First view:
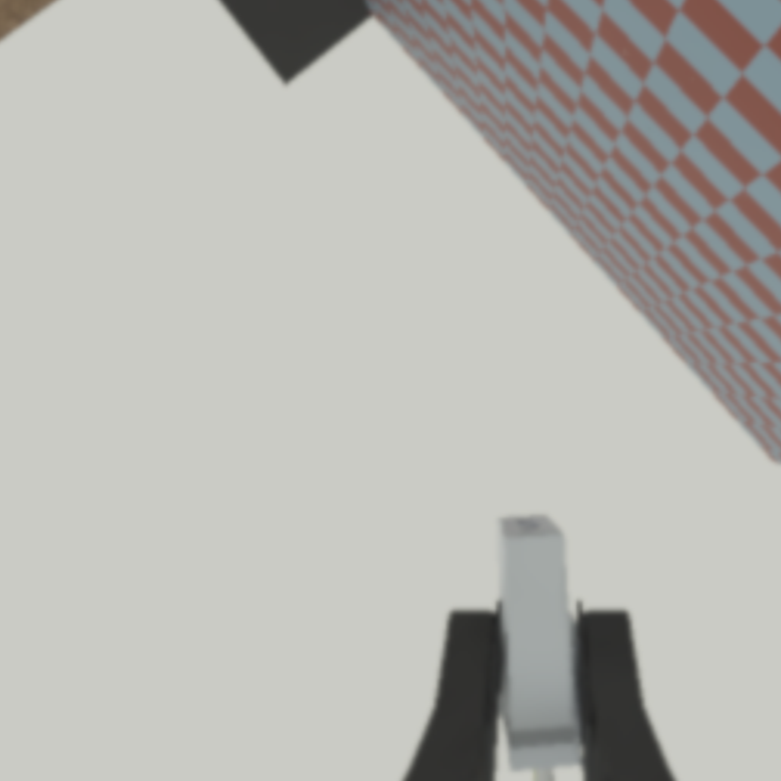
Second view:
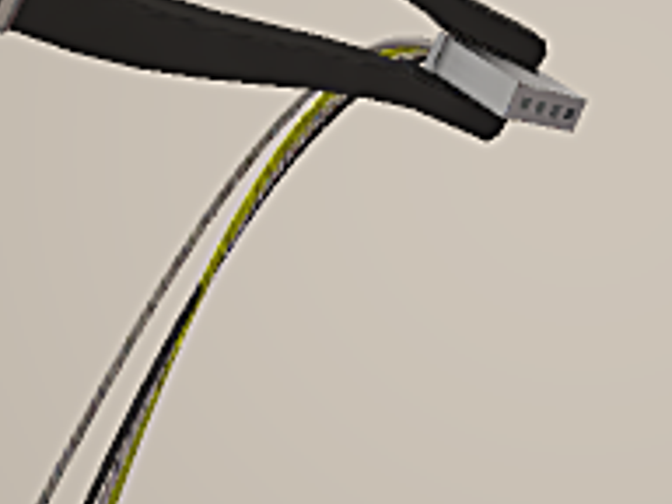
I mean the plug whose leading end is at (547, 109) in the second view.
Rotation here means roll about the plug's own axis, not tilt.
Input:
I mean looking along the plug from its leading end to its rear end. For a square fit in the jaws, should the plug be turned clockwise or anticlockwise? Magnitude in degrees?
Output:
4.6° clockwise
